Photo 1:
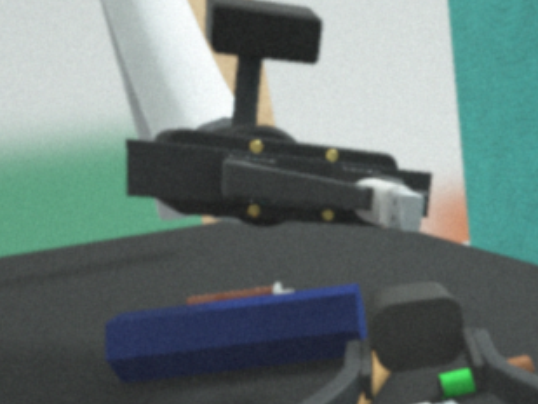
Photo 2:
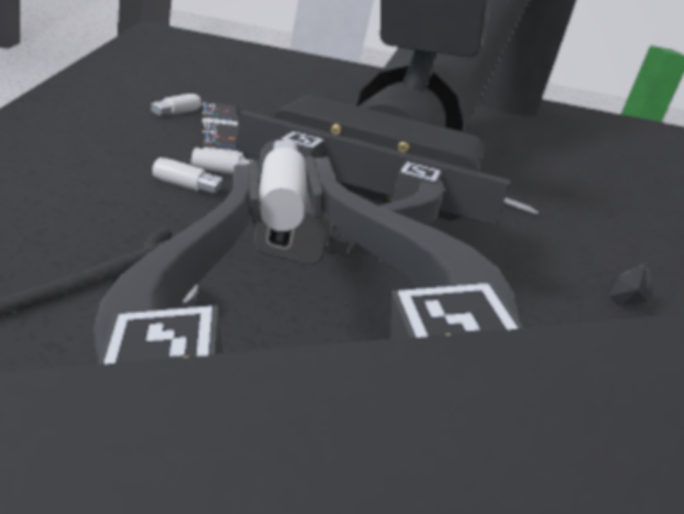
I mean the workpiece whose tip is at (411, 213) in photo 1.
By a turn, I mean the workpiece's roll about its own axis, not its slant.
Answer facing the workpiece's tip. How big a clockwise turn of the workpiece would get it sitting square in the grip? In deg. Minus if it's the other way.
0
